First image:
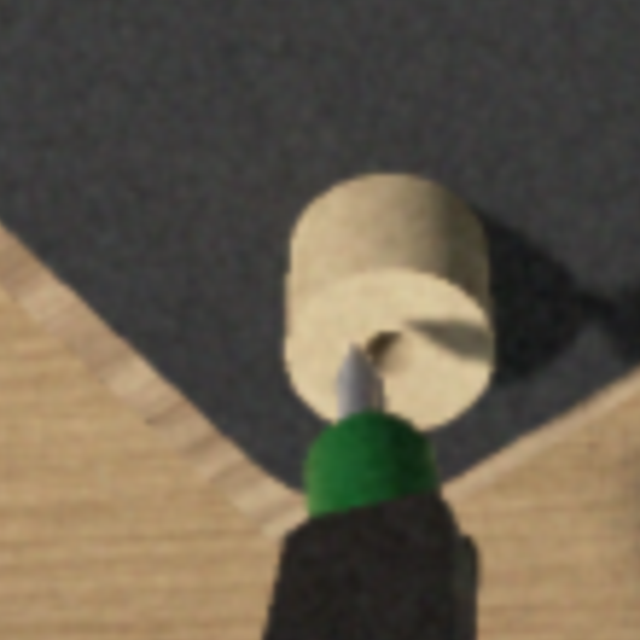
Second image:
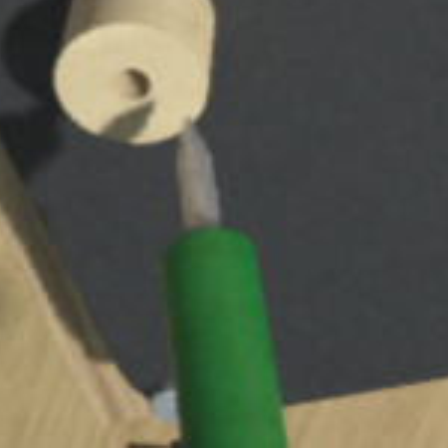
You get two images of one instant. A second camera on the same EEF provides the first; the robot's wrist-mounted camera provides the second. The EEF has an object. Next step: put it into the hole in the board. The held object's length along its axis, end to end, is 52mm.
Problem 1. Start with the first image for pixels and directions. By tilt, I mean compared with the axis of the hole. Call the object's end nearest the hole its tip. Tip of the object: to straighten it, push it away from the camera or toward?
Toward

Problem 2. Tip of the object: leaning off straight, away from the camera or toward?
Away

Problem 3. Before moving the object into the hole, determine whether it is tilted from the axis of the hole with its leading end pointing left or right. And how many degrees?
Left, 4°

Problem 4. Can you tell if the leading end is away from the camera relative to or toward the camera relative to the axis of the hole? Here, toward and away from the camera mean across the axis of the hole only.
Toward

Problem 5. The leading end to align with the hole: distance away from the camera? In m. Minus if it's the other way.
0.0056
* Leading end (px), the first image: (353, 344)
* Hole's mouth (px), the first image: (390, 353)
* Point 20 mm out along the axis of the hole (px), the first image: (393, 582)
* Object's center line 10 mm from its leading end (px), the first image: (364, 424)
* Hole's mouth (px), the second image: (131, 84)
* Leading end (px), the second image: (187, 117)
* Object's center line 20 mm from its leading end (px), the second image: (214, 306)
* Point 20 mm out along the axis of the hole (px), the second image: (104, 241)
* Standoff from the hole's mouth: 0.0050 m
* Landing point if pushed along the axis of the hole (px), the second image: (191, 82)
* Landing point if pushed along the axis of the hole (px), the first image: (354, 293)
